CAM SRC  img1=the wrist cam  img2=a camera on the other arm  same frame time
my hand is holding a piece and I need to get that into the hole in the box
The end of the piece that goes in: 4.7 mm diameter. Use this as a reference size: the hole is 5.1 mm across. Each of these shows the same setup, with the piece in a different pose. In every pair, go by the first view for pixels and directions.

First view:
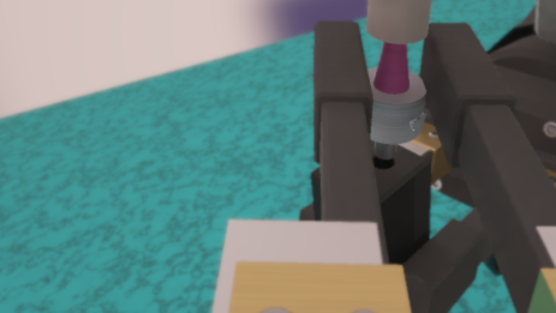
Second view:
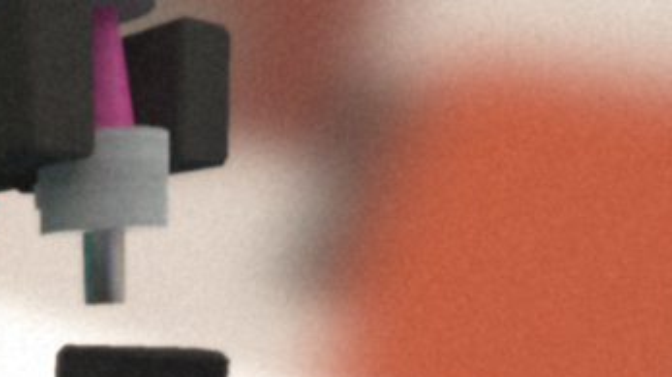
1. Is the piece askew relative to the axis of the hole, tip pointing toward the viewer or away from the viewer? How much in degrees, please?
away, 0.7 deg

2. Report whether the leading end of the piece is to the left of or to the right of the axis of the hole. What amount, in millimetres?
0 mm

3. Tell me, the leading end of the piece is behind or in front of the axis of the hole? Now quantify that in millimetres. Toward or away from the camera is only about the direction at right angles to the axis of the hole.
in front, 3 mm
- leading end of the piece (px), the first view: [384, 152]
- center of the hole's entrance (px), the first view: [383, 161]
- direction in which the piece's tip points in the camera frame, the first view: [-0.01, 0.90, 0.44]

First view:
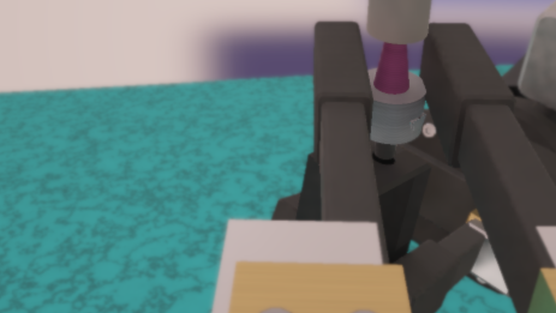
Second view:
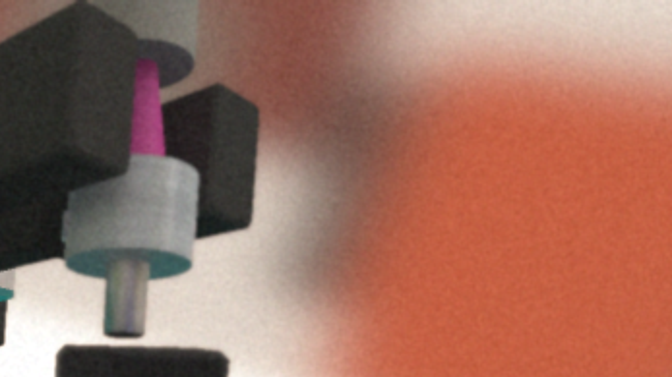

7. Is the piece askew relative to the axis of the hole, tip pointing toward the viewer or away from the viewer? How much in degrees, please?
away, 9.0 deg

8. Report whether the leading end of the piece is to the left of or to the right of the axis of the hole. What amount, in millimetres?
0 mm

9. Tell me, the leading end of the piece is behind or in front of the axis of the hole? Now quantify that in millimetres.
0 mm
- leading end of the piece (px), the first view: [384, 152]
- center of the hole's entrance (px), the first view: [383, 157]
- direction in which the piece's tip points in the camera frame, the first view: [-0.01, 0.90, 0.44]

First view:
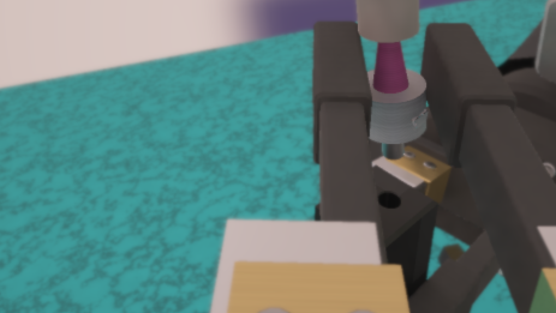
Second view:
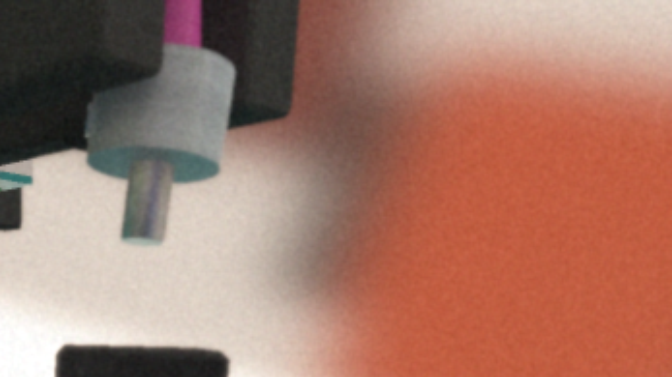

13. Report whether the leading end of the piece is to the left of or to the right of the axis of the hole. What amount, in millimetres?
0 mm

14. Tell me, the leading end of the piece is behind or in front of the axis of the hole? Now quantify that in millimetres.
behind, 2 mm
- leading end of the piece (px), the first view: [393, 153]
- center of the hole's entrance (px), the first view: [389, 199]
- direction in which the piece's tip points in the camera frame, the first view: [0.11, 0.91, 0.41]

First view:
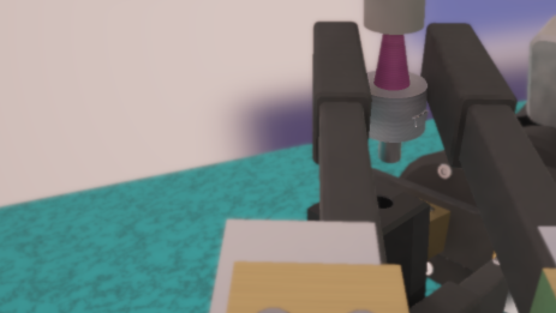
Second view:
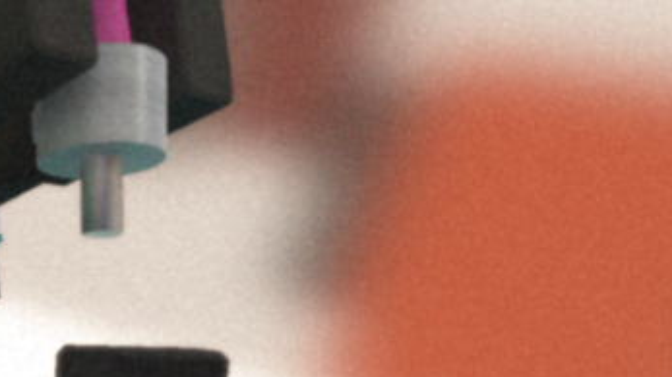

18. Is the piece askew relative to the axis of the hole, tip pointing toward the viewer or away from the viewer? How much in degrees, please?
away, 6.5 deg

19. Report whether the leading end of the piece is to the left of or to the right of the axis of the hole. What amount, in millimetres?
right, 1 mm

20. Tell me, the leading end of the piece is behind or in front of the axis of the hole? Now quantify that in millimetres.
in front, 3 mm
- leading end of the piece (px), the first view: [389, 157]
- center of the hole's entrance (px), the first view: [381, 201]
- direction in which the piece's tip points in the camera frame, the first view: [0.03, 0.95, 0.32]
